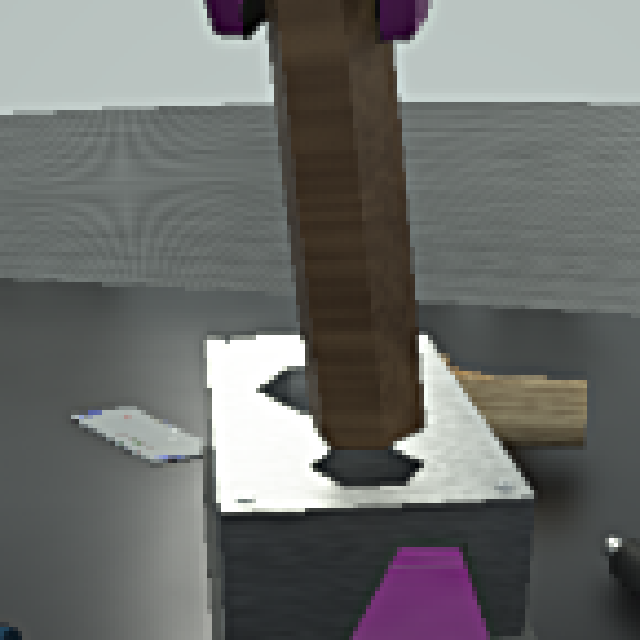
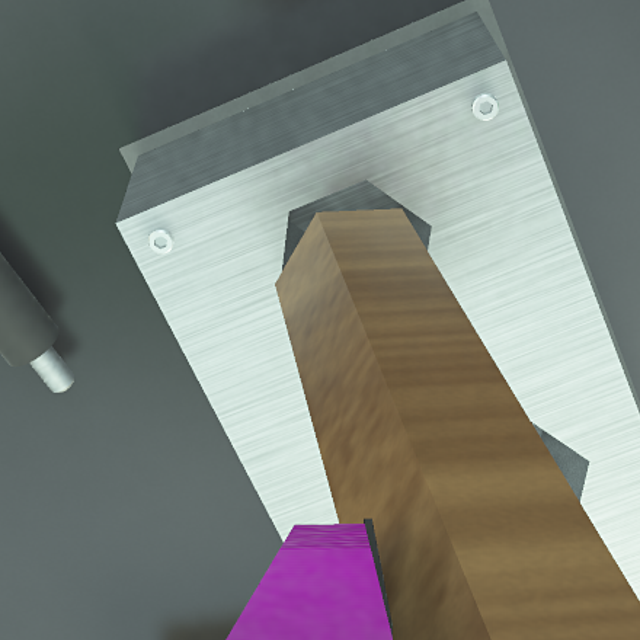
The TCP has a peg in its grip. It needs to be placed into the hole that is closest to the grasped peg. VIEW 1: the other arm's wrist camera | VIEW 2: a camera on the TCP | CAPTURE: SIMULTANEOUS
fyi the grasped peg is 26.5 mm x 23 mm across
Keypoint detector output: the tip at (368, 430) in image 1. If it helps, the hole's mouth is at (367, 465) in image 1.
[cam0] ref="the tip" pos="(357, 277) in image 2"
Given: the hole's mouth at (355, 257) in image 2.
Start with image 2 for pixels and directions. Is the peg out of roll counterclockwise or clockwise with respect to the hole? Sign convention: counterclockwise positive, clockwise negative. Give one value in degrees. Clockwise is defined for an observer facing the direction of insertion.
-23
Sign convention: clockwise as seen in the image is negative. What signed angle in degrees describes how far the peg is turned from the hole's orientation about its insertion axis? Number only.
-23
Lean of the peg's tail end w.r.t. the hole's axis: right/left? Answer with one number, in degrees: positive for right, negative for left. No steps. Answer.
6
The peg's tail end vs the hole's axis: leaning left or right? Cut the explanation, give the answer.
Right
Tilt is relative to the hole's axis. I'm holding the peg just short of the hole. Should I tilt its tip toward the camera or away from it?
Toward the camera.
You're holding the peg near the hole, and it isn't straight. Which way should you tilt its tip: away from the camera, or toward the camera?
toward
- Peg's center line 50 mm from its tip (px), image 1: (346, 210)
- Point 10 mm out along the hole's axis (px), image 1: (368, 424)
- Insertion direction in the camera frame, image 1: [-0.03, 0.95, 0.30]
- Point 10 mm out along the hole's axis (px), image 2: (358, 281)
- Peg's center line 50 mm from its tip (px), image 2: (419, 420)
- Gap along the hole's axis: 8 mm
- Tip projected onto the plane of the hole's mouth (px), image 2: (355, 257)
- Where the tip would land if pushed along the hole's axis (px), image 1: (367, 465)
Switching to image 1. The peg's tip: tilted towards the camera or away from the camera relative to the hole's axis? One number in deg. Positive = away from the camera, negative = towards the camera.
1
